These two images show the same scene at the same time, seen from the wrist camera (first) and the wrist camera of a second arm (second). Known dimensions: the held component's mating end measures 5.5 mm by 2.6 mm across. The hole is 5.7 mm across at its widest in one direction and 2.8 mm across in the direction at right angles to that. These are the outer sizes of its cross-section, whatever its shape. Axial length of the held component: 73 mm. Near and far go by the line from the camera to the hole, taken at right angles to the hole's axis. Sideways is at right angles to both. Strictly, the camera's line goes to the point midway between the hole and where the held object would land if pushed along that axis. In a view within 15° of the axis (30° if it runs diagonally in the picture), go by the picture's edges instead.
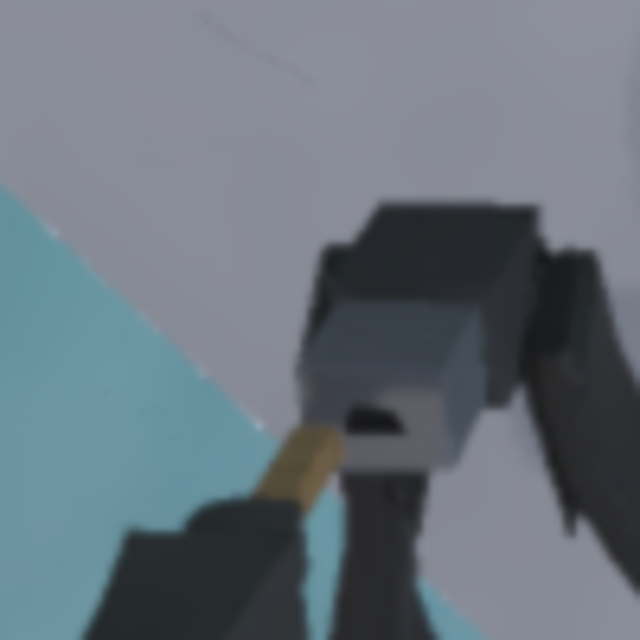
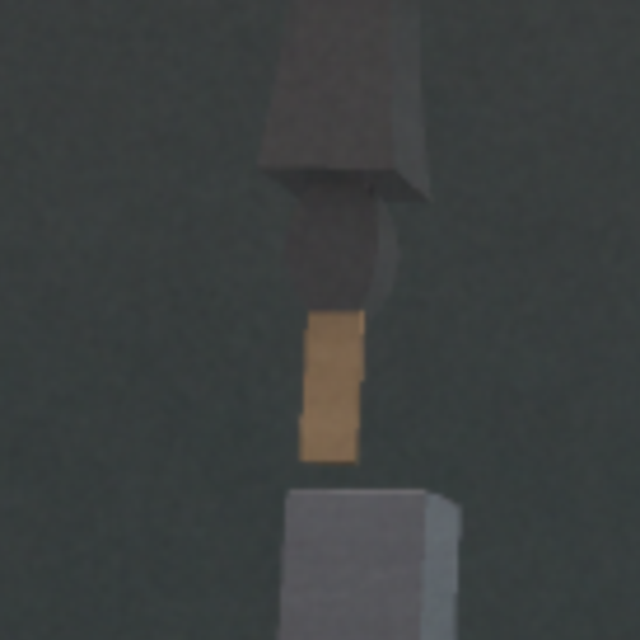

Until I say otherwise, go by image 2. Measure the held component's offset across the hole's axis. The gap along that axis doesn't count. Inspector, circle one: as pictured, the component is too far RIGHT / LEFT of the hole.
Left
